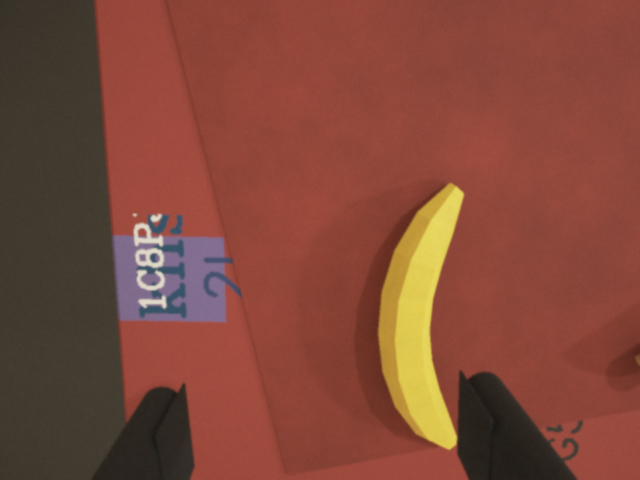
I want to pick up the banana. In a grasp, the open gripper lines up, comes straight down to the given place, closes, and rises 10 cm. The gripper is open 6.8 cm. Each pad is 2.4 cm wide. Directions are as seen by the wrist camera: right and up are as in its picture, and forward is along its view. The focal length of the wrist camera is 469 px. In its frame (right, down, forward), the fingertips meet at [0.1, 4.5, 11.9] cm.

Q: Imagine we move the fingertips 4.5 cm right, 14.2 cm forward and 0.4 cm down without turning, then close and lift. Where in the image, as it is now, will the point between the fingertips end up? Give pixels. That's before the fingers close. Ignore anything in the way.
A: [401, 329]

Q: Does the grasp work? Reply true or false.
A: true

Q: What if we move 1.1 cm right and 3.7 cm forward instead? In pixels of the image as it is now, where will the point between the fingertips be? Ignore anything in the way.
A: [357, 376]

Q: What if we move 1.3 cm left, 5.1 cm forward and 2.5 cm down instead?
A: [287, 434]

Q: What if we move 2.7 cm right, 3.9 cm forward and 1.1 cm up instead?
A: [403, 343]
